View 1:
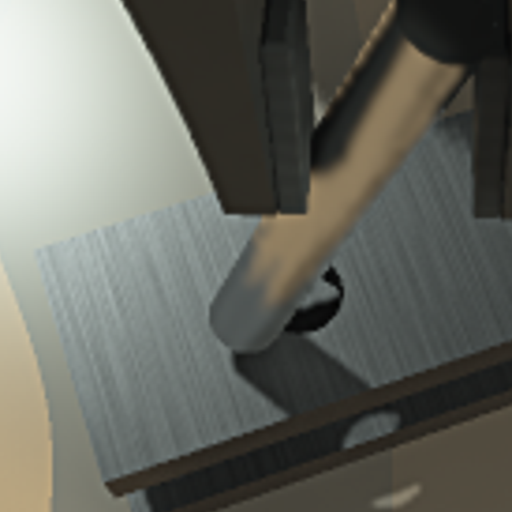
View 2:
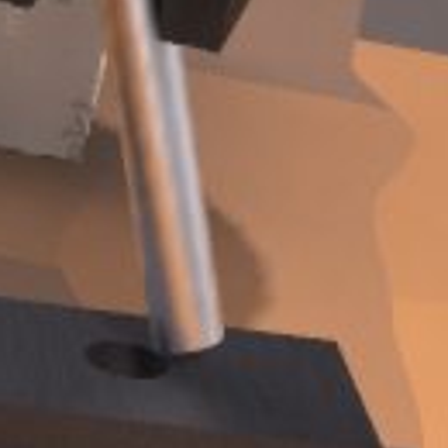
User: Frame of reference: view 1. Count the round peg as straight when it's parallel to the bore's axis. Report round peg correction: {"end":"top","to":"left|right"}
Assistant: {"end":"top","to":"left"}

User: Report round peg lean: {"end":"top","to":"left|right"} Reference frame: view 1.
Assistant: {"end":"top","to":"right"}

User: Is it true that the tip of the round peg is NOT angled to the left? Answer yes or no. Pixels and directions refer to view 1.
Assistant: no

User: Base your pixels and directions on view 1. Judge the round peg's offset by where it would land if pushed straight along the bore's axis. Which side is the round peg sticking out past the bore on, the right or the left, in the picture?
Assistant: left

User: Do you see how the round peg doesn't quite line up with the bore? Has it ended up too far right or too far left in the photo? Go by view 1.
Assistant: It's ended up too far left.

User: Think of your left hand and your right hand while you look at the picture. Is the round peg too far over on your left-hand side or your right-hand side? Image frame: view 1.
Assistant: It's too far over on the left-hand side.

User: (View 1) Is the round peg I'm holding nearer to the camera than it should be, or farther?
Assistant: It's nearer than it should be.
